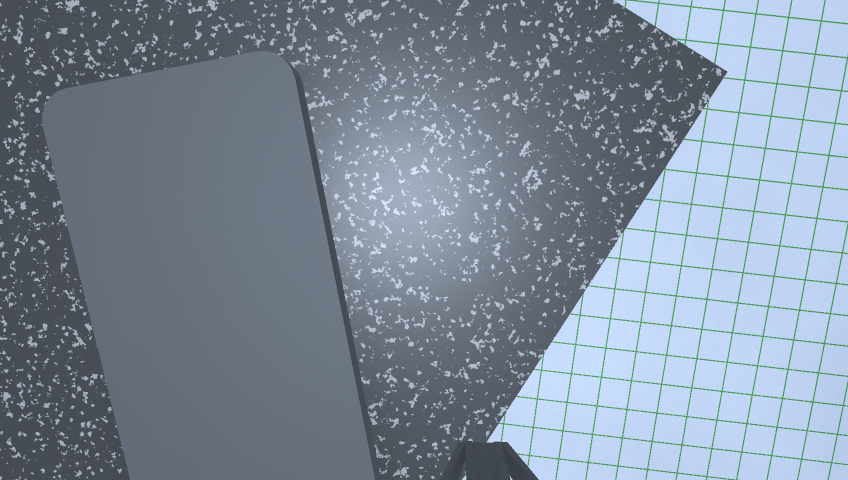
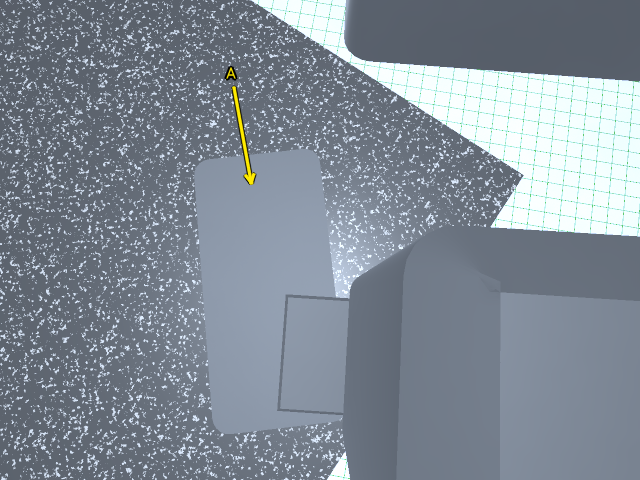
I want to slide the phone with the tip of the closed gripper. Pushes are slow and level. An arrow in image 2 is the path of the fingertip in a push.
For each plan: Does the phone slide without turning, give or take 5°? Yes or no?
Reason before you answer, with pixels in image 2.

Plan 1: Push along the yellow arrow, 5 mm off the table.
Center of mass: [269, 285]
Path: [234, 87] to [251, 182]
The line of the push goes through the center of mass.
That leaves almost no lever to turn it.
Answer: Yes
